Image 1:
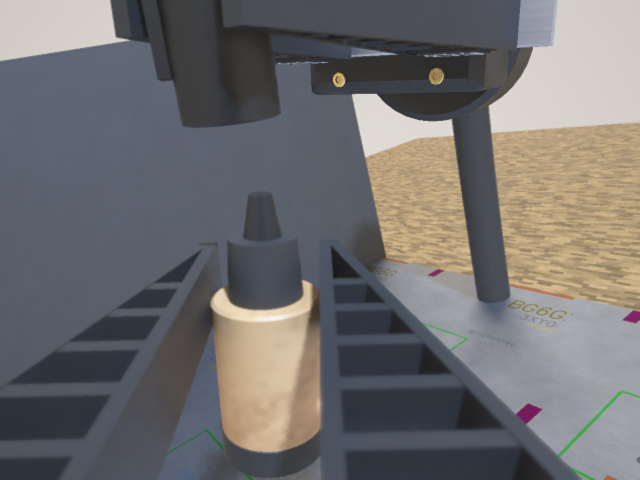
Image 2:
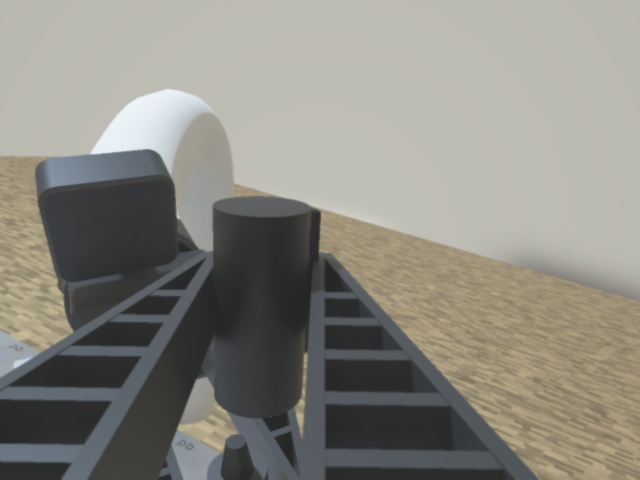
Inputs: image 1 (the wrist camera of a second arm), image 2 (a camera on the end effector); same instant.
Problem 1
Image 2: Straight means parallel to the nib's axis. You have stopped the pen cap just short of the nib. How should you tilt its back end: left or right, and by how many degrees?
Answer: Left, 3°
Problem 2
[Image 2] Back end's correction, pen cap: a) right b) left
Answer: b
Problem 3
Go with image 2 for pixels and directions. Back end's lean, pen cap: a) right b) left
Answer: a
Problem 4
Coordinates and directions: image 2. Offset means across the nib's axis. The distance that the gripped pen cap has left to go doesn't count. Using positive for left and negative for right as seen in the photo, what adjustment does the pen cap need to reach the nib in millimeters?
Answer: +5.5 mm
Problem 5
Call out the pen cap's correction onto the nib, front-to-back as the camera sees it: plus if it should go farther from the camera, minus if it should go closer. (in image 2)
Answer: +1.4 mm
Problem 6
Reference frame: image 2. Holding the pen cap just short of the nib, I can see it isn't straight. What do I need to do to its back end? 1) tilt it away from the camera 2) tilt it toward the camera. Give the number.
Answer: 2
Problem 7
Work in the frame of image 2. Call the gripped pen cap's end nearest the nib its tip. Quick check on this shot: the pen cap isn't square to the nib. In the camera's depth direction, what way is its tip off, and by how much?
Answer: Toward the camera, 5°
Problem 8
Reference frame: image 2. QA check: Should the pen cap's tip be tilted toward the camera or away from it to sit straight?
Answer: The tip should be tilted 5° away from the camera.
